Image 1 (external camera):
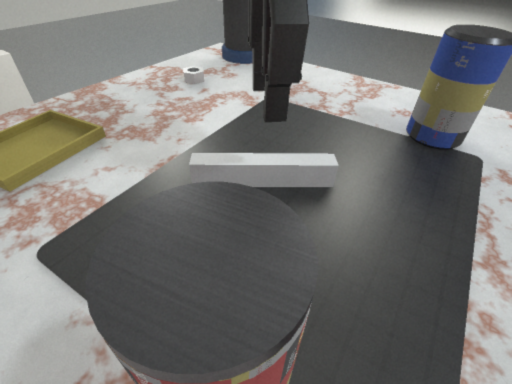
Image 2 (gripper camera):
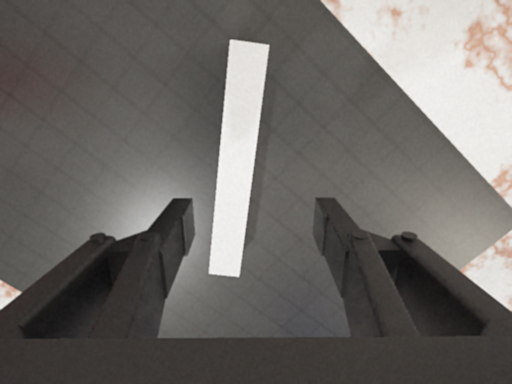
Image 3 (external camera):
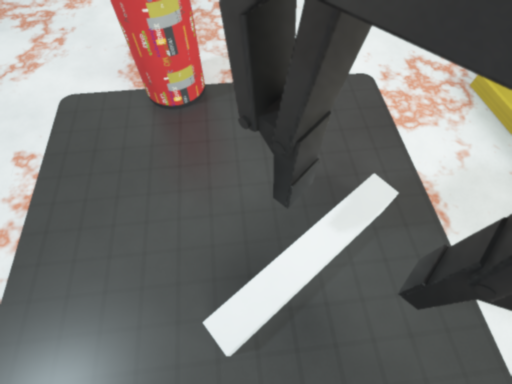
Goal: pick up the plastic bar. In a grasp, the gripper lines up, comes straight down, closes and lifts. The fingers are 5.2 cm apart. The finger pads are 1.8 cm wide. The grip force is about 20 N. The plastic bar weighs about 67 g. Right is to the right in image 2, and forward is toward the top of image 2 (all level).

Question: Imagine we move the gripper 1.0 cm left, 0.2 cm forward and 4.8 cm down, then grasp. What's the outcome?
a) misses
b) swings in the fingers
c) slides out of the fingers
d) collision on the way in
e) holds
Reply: a

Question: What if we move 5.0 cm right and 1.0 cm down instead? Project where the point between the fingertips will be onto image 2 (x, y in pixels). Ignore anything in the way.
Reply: (360, 206)

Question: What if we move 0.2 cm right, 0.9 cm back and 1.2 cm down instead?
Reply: (257, 222)

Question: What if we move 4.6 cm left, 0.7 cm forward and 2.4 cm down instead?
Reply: (160, 183)

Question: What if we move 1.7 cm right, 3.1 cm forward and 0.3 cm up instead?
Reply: (297, 148)
